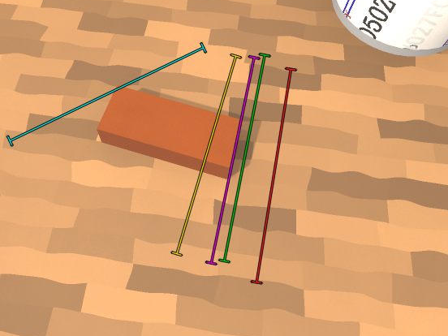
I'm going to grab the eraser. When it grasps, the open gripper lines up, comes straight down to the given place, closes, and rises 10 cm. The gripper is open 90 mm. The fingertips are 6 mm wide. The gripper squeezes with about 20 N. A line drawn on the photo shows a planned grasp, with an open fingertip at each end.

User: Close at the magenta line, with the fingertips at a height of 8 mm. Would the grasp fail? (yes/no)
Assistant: no
